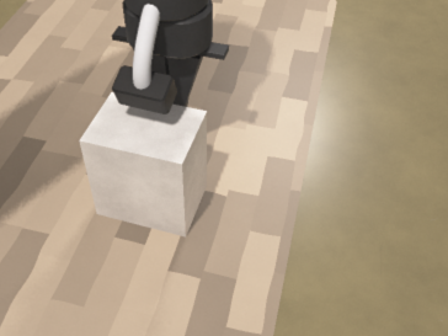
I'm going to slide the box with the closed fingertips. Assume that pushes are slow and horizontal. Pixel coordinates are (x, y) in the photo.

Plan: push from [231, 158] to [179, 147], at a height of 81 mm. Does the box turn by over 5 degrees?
No

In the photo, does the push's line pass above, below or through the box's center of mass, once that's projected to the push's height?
Through it

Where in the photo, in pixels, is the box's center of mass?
[149, 165]

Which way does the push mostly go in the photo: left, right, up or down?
left
